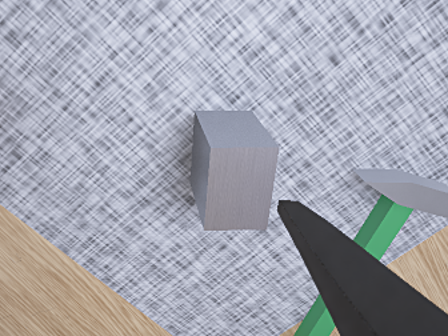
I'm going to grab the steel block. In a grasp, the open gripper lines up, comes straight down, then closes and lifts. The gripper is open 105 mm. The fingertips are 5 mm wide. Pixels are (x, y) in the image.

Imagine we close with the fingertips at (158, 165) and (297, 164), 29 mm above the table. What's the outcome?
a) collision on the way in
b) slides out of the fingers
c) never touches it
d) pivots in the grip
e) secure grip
e
